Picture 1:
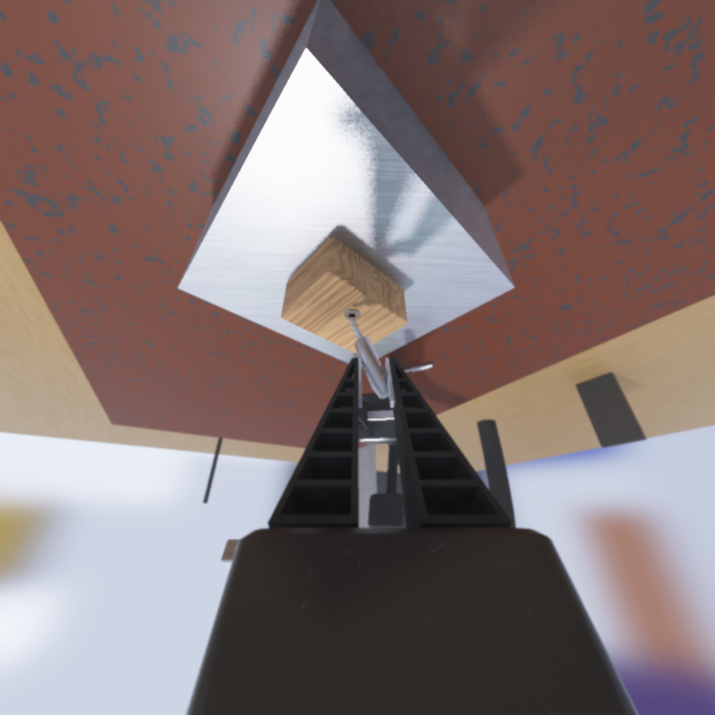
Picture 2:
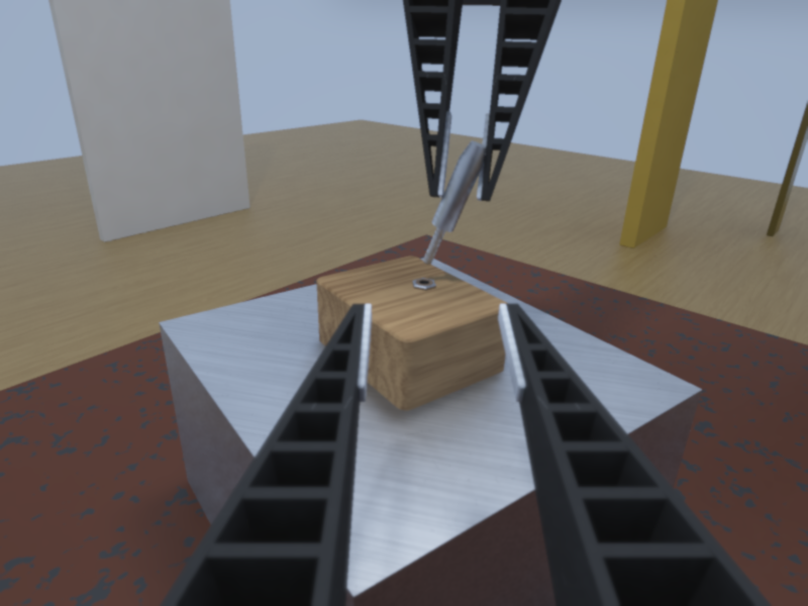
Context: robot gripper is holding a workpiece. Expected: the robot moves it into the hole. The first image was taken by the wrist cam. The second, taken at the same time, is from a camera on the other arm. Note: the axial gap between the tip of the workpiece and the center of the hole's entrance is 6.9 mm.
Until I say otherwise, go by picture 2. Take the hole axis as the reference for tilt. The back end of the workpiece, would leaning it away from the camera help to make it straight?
Yes
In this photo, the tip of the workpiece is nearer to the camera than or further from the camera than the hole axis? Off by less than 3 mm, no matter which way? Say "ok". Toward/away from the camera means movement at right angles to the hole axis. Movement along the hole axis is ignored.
further
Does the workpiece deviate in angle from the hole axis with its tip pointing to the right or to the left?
left
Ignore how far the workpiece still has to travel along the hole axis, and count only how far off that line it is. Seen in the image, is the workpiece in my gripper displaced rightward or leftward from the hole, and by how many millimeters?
Rightward, 1 mm
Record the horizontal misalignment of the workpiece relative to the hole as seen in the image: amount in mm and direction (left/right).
1 mm right
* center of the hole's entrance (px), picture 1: [352, 315]
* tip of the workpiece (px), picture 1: [351, 318]
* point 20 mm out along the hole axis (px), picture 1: [351, 341]
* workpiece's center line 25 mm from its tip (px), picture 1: [366, 351]
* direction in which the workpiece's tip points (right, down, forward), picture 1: [-0.34, -0.81, 0.47]
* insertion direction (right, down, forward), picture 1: [0.00, -0.86, 0.51]
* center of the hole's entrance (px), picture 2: [424, 282]
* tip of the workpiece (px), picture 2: [426, 262]
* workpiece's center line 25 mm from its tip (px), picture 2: [449, 211]
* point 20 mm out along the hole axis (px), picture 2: [426, 237]
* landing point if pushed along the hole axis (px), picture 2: [426, 277]
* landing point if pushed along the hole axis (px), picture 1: [351, 310]
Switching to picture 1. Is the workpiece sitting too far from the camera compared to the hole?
No
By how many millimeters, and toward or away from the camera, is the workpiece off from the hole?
6 mm toward the camera.
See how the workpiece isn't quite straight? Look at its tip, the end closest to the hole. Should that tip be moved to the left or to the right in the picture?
Right
